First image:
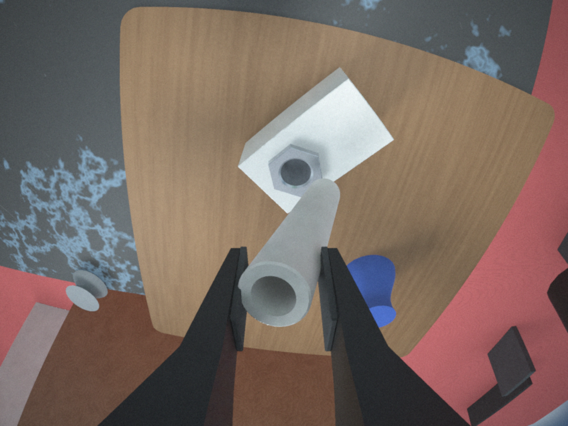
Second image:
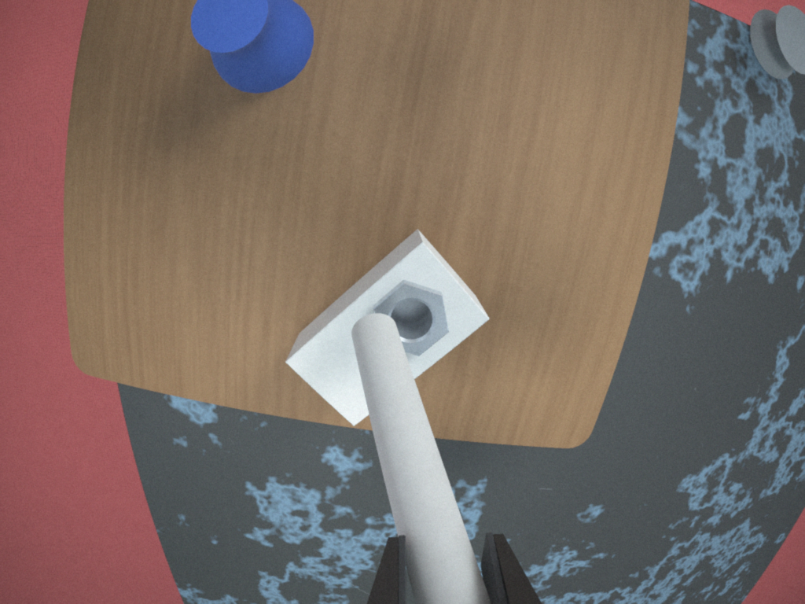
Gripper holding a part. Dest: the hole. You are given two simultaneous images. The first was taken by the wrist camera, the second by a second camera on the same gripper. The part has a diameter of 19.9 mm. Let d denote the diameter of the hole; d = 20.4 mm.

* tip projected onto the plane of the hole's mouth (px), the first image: [321, 177]
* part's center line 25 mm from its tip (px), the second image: [385, 372]
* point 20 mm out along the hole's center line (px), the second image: [413, 336]
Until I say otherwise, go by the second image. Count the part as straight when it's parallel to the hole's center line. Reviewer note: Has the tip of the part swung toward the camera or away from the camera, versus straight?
The tip has swung 20° toward the camera.
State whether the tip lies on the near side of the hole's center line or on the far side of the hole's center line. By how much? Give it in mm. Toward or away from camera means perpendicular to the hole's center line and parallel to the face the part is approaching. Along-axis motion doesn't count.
3.1 mm to the near side
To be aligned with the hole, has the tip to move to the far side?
yes
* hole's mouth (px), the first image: [295, 173]
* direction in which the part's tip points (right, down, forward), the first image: [0.22, -0.27, 0.94]
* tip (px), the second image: [374, 331]
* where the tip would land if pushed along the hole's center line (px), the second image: [375, 315]
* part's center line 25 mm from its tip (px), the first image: [319, 204]
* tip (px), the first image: [323, 194]
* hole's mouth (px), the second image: [411, 320]
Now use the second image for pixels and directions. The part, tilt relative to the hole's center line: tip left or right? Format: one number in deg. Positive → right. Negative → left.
-11
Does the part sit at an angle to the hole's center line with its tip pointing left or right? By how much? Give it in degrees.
11° left
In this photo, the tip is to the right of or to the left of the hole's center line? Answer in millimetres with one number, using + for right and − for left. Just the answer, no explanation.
-17.2
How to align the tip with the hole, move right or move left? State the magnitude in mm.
17.2 mm right
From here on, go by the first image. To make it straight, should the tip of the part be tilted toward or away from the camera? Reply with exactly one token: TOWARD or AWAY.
TOWARD
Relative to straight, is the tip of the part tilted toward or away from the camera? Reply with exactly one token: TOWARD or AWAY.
AWAY
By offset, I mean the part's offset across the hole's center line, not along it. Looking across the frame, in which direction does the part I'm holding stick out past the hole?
To the right.
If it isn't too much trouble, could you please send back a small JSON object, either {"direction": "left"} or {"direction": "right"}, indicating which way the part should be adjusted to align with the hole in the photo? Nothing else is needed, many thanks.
{"direction": "left"}
